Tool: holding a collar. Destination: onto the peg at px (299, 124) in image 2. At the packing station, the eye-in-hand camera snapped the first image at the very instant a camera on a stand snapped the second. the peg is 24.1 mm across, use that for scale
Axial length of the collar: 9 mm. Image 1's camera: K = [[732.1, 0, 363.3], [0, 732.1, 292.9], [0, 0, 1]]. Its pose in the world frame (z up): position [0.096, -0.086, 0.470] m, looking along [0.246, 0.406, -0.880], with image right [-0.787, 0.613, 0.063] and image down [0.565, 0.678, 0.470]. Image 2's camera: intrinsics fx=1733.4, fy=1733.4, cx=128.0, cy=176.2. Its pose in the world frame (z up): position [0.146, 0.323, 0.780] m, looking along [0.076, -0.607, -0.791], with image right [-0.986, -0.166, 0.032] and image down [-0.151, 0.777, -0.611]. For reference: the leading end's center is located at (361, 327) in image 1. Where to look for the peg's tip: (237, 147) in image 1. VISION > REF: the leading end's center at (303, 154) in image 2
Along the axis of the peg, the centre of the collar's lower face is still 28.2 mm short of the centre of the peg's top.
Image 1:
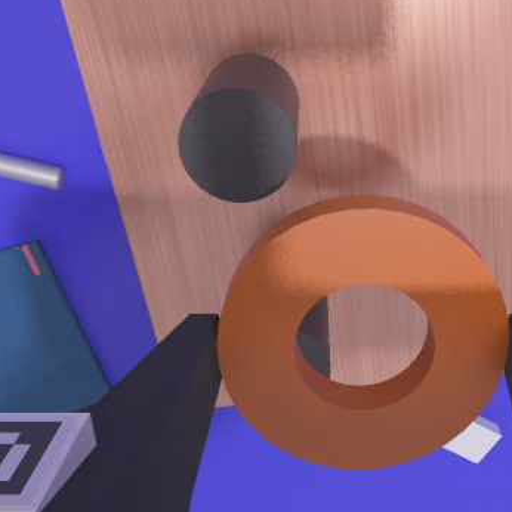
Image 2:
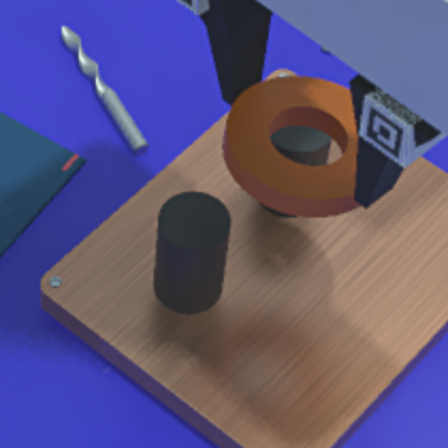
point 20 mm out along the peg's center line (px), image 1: (227, 180)
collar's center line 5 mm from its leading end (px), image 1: (363, 339)
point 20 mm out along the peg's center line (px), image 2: (305, 86)
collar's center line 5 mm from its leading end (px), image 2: (306, 144)
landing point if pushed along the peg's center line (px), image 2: (293, 207)
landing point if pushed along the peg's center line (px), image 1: (354, 263)
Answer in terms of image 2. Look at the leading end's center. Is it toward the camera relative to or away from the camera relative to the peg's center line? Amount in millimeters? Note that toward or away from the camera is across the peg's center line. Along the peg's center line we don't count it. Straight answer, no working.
35.7 mm toward
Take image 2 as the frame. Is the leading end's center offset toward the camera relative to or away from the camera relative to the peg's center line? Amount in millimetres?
35.7 mm toward
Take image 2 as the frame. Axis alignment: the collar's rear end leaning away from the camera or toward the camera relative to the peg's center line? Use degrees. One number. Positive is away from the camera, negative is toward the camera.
4
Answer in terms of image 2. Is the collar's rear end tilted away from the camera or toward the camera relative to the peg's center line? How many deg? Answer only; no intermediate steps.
4° away
